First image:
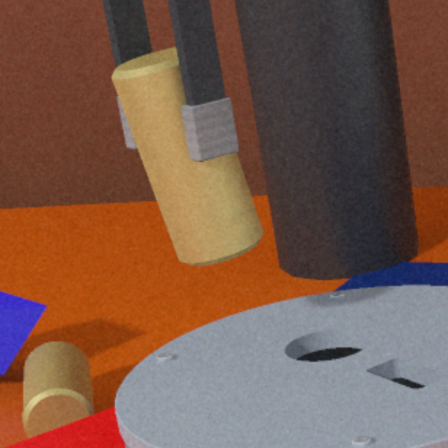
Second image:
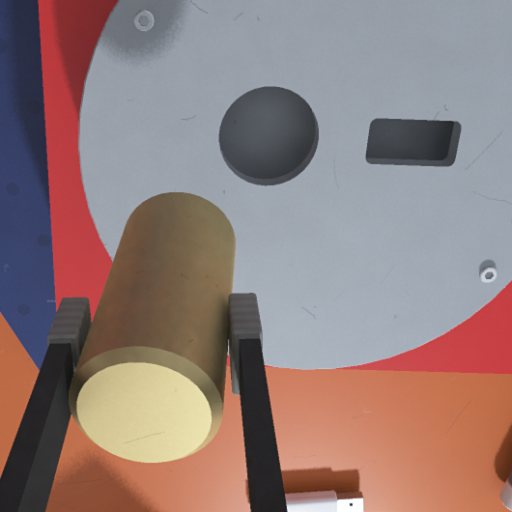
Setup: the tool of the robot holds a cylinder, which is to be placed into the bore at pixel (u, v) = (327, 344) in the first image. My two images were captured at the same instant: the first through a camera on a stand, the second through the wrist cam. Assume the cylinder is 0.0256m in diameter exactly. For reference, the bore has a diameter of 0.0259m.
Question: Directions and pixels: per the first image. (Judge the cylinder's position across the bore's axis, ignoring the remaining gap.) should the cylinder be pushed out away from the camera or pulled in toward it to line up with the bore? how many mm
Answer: pulled in toward the camera, 10.0 mm
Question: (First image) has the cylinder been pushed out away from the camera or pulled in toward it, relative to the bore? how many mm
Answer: pushed out away from the camera, 10.0 mm
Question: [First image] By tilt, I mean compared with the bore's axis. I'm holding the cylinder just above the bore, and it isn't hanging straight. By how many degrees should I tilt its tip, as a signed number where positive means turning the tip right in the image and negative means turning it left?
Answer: -9°
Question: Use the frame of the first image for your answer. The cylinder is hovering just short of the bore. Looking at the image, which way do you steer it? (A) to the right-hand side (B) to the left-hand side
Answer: A
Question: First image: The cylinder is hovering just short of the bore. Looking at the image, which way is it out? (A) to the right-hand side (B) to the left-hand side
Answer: B
